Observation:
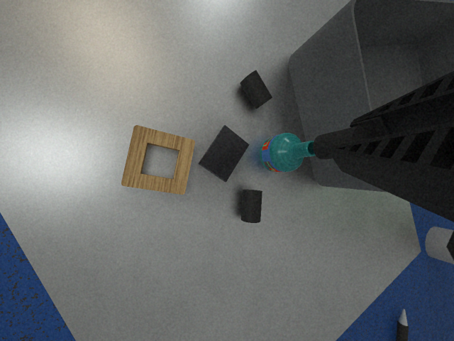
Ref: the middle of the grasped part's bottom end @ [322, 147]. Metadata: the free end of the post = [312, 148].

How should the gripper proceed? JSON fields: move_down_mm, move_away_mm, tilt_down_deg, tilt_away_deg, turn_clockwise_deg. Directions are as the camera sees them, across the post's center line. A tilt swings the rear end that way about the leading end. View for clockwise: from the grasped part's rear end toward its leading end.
{"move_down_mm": -0.2, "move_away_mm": -0.2, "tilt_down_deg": 0, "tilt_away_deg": 0, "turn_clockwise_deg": 0}
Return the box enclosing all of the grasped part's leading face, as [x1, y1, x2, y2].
[312, 134, 331, 159]
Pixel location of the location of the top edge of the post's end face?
[311, 140]
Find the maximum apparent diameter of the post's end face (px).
16
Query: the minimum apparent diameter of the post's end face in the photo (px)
12
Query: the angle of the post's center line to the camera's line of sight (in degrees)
47
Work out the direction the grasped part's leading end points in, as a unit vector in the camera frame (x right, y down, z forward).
[-0.35, 0.00, 0.94]
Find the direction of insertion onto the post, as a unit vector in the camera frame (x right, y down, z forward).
[-0.35, 0.00, 0.94]
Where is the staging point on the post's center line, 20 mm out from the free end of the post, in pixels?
[336, 144]
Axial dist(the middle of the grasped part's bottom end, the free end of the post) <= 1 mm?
No
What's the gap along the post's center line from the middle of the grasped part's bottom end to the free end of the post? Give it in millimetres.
8.3 mm
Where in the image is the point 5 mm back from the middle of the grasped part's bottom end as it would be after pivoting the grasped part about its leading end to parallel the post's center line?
[328, 146]
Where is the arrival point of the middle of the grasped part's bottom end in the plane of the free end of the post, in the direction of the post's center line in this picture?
[313, 148]
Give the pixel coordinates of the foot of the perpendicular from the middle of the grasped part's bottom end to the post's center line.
[322, 146]
